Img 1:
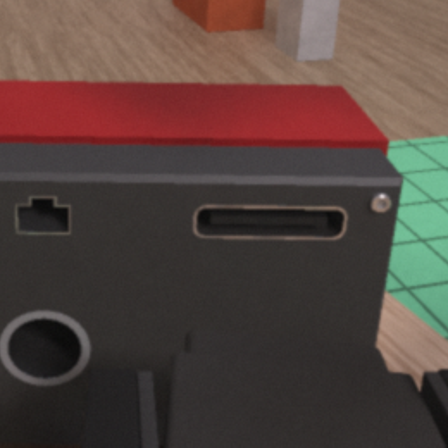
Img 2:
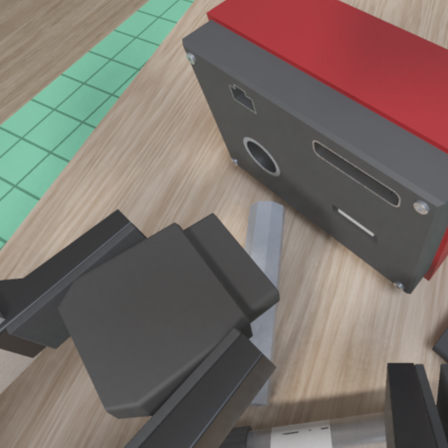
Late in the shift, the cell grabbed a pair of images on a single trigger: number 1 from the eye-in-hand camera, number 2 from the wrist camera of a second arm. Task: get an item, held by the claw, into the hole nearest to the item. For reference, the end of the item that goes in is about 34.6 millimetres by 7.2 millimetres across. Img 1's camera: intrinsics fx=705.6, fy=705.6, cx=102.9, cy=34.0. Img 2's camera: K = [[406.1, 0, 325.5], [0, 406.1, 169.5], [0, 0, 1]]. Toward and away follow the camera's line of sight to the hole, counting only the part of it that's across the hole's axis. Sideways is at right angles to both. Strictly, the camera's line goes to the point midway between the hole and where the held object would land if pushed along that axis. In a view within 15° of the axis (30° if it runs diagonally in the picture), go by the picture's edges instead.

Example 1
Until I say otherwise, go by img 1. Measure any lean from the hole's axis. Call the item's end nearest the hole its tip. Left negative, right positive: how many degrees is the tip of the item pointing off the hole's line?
4°
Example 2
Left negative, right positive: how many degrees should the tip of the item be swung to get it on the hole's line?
-4°
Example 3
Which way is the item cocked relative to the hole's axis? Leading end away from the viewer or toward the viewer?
Away
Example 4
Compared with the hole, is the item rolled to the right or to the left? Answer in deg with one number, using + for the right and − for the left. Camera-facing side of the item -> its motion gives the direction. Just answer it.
-1
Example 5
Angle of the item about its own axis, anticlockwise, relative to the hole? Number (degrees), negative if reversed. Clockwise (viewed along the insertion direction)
+1
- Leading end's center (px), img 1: [281, 354]
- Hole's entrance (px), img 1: [270, 222]
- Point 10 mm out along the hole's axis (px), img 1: [280, 247]
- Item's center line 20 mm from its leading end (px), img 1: [295, 432]
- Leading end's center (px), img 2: [244, 254]
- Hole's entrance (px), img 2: [354, 172]
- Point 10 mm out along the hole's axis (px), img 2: [334, 193]
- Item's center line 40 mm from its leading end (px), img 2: [109, 345]
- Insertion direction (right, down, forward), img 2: [0.65, -0.65, 0.39]
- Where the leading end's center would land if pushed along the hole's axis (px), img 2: [336, 161]
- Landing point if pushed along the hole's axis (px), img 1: [238, 223]
